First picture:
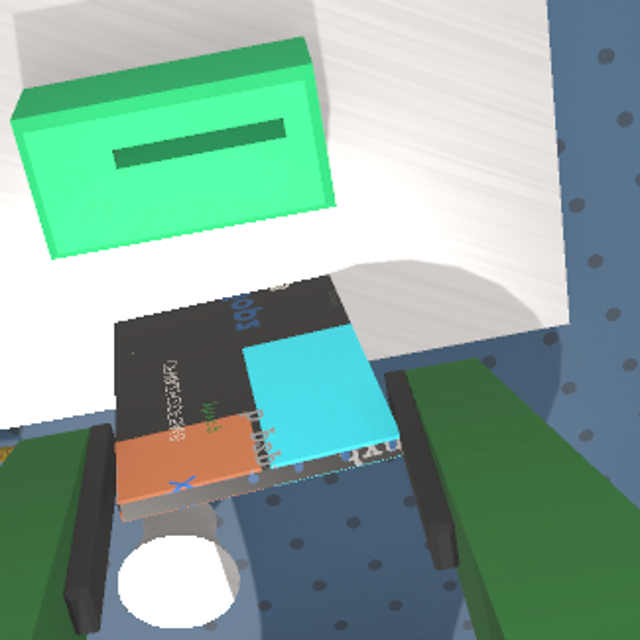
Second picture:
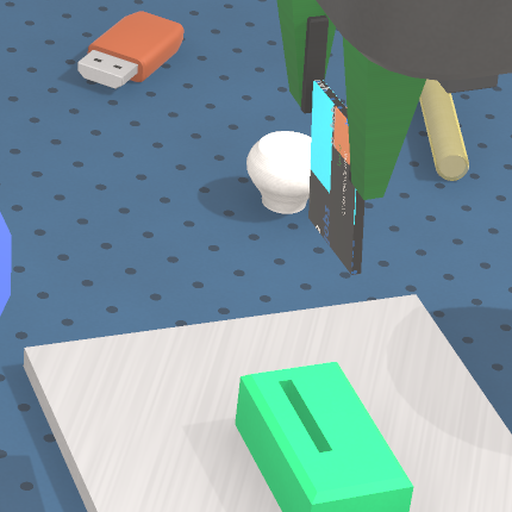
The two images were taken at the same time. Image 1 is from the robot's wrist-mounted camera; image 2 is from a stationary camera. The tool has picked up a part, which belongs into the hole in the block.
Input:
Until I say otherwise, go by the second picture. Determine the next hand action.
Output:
Swing the part's back end 5 degrees right and 3 degrees closer to the camera, pivoting on its leading end. Shift the part 1.2 mm left and 2.7 mm closer to the camera. Then slide it straight in.
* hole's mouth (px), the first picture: x=199, y=143
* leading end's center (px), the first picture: x=223, y=305
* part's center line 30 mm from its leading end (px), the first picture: x=259, y=465
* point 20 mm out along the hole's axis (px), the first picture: x=200, y=202
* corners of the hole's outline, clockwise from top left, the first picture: x=111, y=150, x=283, y=117, x=286, y=137, x=116, y=169
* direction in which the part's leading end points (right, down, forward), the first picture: [-0.14, -0.35, 0.93]
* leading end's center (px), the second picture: x=334, y=245
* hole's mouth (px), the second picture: x=305, y=415
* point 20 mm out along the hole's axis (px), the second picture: x=315, y=341
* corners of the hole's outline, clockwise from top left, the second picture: x=278, y=381, x=291, y=379, x=332, y=450, x=319, y=452
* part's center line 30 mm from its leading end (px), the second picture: x=339, y=114
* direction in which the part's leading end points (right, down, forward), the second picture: [-0.08, 0.84, 0.53]
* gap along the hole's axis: 42.6 mm
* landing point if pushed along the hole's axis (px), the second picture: x=311, y=408
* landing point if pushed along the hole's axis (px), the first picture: x=215, y=155
